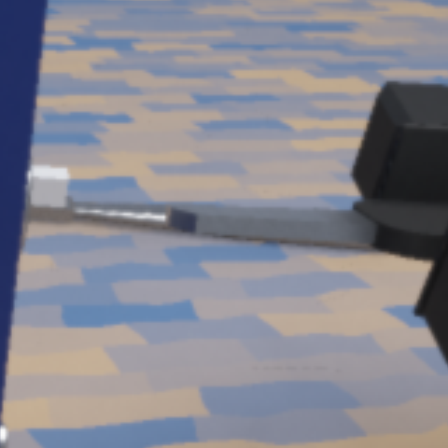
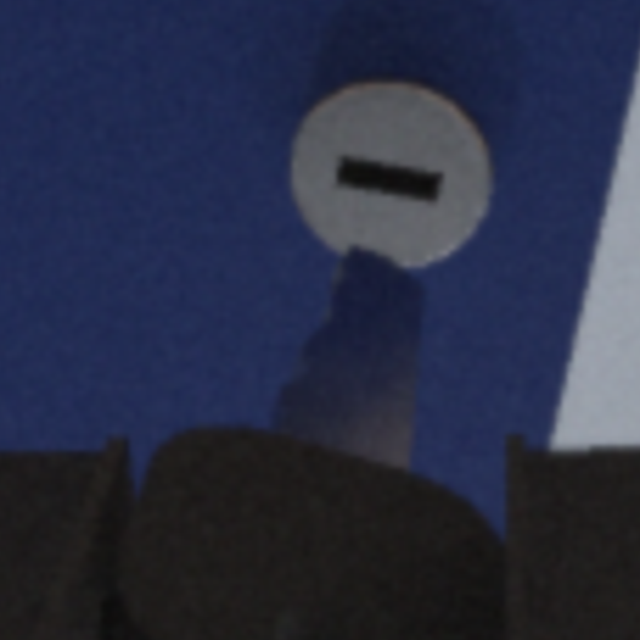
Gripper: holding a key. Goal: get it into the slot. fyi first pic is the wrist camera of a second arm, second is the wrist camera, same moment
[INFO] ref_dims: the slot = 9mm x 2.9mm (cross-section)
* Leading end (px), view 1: (167, 214)
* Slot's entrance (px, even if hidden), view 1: (22, 193)
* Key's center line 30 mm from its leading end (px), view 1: (380, 227)
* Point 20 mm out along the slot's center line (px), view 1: (164, 199)
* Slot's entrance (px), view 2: (389, 179)
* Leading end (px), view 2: (365, 264)
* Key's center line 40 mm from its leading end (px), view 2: (311, 606)
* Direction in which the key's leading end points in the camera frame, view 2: [-0.01, -0.43, 0.90]
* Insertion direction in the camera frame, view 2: [0.04, -0.42, 0.91]
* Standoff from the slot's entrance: 20.8 mm
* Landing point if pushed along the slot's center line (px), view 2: (393, 156)
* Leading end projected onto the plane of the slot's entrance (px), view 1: (20, 208)
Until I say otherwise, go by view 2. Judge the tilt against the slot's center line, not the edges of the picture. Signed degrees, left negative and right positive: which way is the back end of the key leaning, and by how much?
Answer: +3°
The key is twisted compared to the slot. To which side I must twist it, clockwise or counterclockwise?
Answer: Counterclockwise
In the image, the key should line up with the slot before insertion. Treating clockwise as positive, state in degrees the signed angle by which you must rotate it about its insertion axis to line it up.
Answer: -9°
